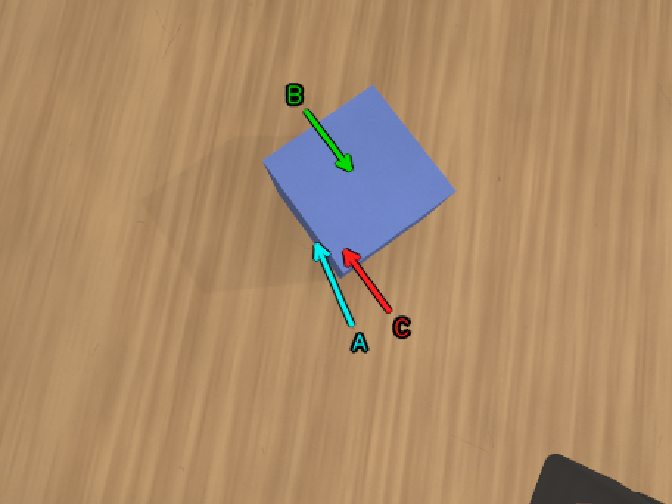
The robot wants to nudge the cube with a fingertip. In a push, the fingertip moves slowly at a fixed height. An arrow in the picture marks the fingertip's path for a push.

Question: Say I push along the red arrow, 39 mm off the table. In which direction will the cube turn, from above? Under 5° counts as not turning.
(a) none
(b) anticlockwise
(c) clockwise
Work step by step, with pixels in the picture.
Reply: The push goes from (388, 310) to (345, 251).
In the picture, it goes mostly up.
The center of mass is at (354, 192). Projected to the push's height, it's at (357, 180).
The push's line passes left of the center of mass.
Pushing up, left of the center of mass, turns it clockwise.
Answer: c
